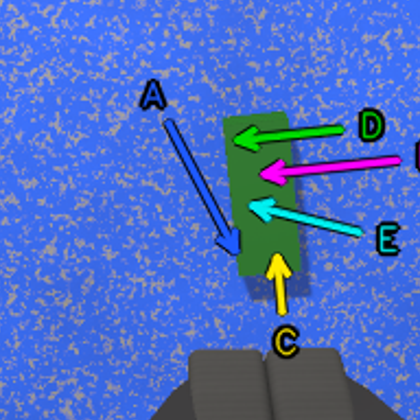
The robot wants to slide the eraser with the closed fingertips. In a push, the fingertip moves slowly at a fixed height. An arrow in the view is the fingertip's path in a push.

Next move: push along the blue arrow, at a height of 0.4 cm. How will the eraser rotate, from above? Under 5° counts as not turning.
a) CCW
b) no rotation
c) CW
a
